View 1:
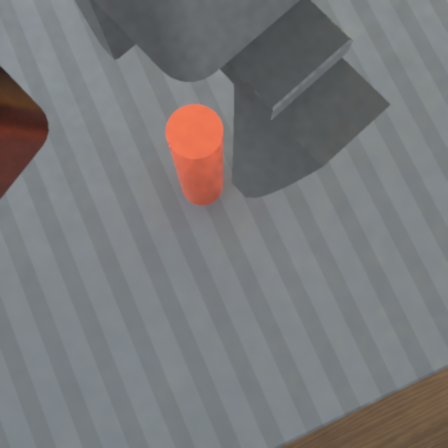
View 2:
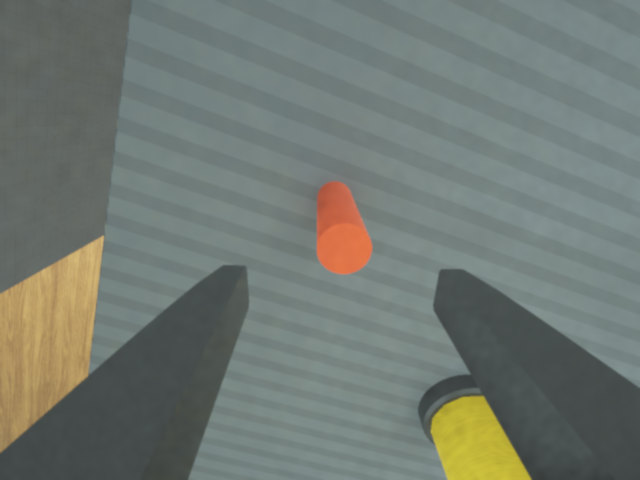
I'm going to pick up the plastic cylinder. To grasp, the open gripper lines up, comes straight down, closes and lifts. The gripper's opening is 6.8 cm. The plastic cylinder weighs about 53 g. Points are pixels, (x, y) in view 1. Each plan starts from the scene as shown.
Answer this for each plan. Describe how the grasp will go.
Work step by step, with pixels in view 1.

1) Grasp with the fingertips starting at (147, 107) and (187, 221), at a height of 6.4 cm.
Way in: clear.
The fingers overlap it by 3.8 cm from their tips.
They meet a corner or a slope.
That's too steep for friction to hold.
Answer: It slips out as the fingers close.

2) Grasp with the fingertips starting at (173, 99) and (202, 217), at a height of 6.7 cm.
Way in: clear.
The fingers overlap it by 3.5 cm from their tips.
Width at the pads: 2.6 cm
Once gripped, the pads press on it head-on.
Weight: about 53 g
Center of mass: (199, 162), 0.7 cm horizontally from the middle of where it's gripped
The pads can hold that.
Answer: It's held firmly, and lifts cleanly.

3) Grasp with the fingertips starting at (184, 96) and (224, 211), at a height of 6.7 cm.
Way in: clear.
The fingers overlap it by 3.5 cm from their tips.
Width at the pads: 2.6 cm
Once gripped, the pads press on it head-on.
Weight: about 53 g
Center of mass: (199, 162), 0.4 cm horizontally from the middle of where it's gripped
The pads can hold that.
Answer: It's held firmly, and lifts cleanly.

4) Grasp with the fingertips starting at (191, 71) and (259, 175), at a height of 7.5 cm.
Way in: clear.
The fingers overlap it by 2.7 cm from their tips.
They only catch its edge, so the first finger pushes it aside.
Answer: A finger catches its edge, and pushes it aside.

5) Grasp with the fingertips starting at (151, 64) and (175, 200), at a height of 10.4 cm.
Way in: clear.
Between the pads: nothing. They close 0.2 cm short of it.
Answer: The fingers miss it, and close on air.

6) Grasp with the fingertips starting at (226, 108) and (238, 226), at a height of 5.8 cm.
Way in: clear.
The fingers overlap it by 4.4 cm from their tips.
They only catch its edge, so the first finger pushes it aside.
Answer: A finger catches its edge, and pushes it aside.

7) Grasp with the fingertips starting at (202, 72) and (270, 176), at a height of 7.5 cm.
Way in: clear.
Between the pads: nothing. They close 0.2 cm to the side of it.
Answer: The fingers miss it, and close on air.
